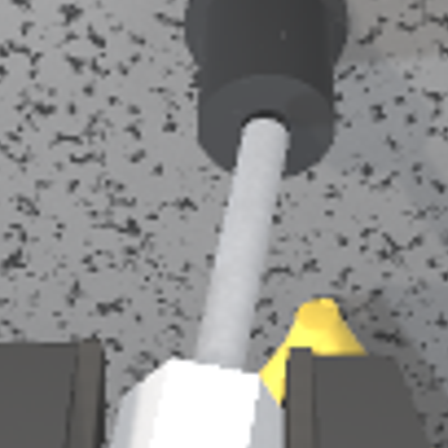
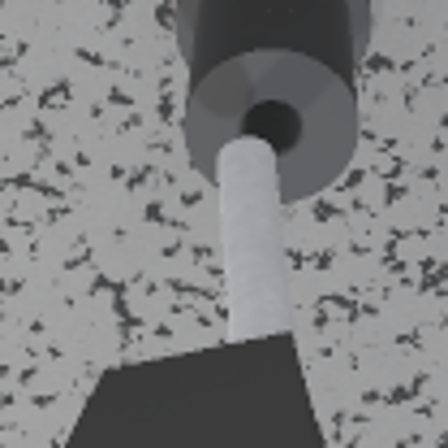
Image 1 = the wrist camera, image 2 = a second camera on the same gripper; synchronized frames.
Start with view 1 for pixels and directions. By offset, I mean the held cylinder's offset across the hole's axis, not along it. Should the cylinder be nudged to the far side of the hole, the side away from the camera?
Yes
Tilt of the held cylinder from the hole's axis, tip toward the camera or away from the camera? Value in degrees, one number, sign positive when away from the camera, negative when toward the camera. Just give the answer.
-3
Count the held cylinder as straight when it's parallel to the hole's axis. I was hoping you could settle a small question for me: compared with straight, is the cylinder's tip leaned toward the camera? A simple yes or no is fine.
Yes
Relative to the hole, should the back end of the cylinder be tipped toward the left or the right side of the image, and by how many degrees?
Toward the right side, 8 degrees
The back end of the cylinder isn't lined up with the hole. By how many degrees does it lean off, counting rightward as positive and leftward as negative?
-8°
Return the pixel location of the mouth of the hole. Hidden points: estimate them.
[266, 129]
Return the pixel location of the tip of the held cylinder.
[265, 135]
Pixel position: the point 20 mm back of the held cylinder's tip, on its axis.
[236, 278]
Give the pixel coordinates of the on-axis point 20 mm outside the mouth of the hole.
[266, 262]
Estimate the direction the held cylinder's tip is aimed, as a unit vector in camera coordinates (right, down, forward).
[0.17, -0.79, 0.58]
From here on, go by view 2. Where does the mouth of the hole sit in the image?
[271, 128]
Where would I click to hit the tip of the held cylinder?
[246, 160]
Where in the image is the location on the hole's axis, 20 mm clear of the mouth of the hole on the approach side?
[269, 288]
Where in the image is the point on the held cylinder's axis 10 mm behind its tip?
[254, 251]
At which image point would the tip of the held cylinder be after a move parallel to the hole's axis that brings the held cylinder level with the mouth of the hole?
[247, 135]
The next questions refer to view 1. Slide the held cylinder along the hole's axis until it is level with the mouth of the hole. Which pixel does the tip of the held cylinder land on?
[265, 113]
